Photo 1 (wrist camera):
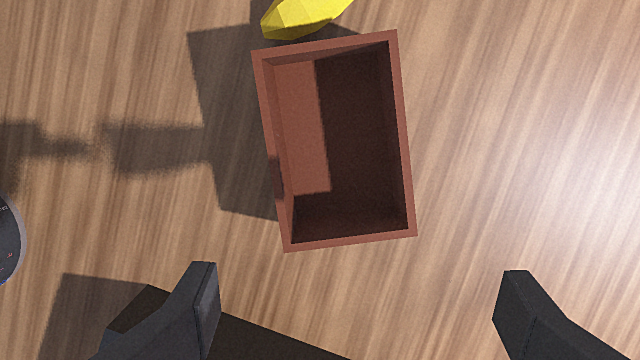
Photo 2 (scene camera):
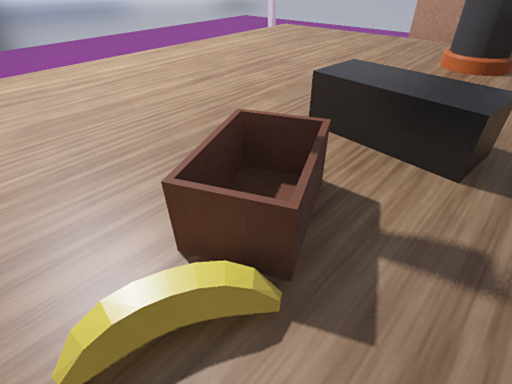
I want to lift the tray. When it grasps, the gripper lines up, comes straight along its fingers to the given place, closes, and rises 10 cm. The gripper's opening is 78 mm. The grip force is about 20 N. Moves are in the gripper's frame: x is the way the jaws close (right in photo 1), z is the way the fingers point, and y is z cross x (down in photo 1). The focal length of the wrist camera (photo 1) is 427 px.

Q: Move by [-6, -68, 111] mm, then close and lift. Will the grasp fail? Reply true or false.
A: true

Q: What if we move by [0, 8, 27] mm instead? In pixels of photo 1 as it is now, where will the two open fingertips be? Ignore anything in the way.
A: [239, 255] and [465, 261]

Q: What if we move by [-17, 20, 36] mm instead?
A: [202, 264] and [408, 270]

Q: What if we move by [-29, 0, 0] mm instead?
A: [118, 284] and [394, 292]

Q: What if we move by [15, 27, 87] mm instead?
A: [296, 213] and [455, 217]
